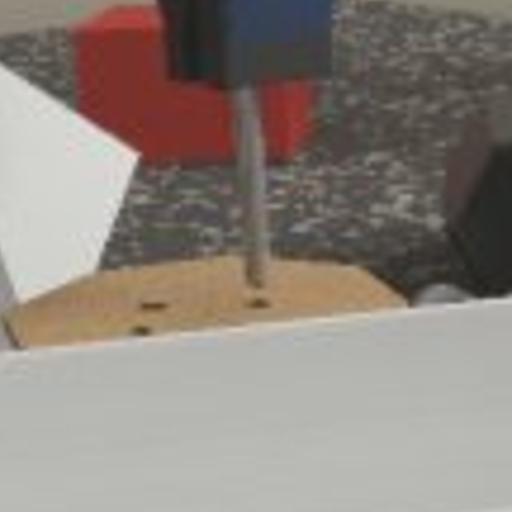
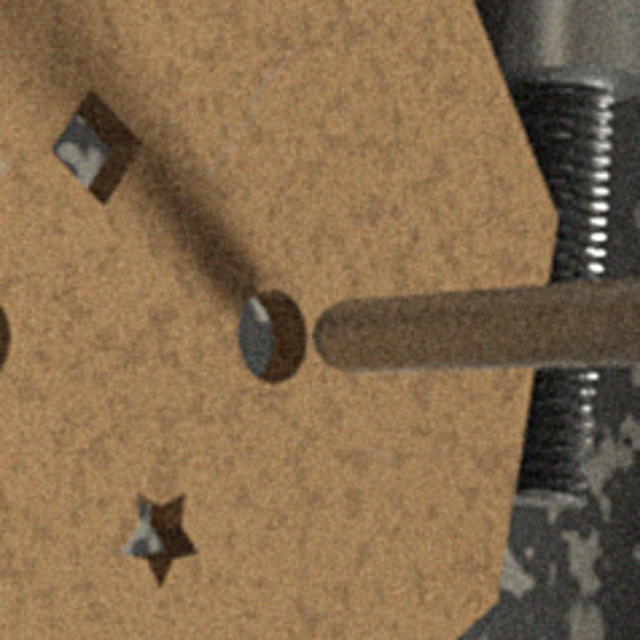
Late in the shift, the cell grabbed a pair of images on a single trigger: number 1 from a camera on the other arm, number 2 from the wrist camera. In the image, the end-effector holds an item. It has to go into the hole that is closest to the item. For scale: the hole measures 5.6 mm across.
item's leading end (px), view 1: [258, 287]
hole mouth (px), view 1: [254, 304]
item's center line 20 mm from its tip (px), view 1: [250, 166]
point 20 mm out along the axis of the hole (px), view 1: [246, 183]
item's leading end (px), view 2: [322, 337]
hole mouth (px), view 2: [273, 336]
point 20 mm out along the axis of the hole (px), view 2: [618, 315]
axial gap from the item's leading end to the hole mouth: 2.7 mm
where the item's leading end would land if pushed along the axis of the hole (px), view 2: [283, 340]
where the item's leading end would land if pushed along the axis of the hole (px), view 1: [259, 303]
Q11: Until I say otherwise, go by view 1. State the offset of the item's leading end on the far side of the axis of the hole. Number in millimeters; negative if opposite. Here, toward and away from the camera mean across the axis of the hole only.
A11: 0.2
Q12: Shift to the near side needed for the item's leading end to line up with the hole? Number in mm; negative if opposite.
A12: 0.2
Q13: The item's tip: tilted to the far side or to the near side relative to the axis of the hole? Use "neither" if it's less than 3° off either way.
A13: neither
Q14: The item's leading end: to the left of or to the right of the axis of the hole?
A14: right
